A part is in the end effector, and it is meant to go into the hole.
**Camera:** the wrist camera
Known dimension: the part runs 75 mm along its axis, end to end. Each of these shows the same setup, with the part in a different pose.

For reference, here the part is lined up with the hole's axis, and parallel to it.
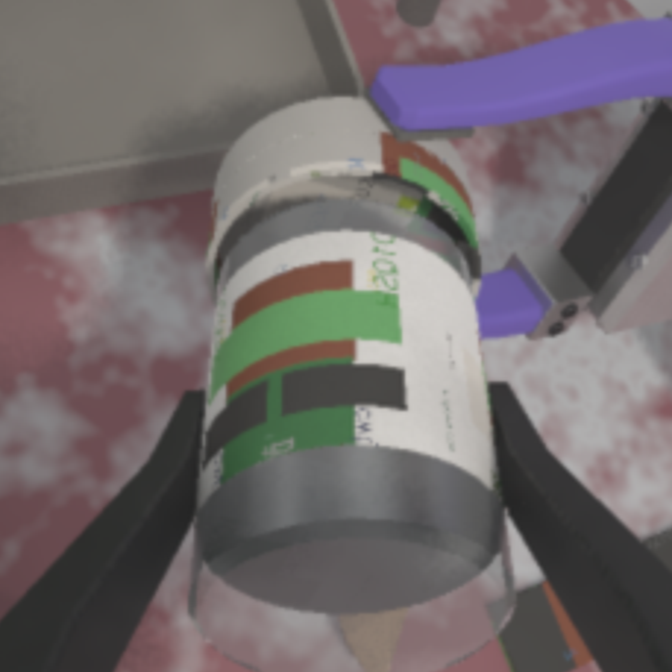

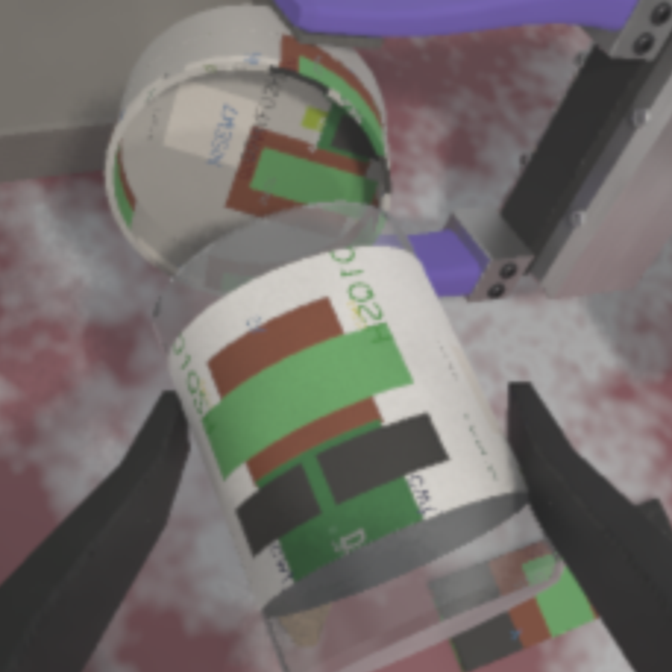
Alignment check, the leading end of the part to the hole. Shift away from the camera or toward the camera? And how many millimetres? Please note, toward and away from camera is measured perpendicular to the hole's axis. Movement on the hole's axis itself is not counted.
6.9 mm toward
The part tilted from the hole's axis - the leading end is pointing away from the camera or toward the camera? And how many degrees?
23° toward
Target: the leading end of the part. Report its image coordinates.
(277, 275)
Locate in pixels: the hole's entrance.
(249, 192)
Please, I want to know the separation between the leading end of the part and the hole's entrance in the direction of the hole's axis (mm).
17.3
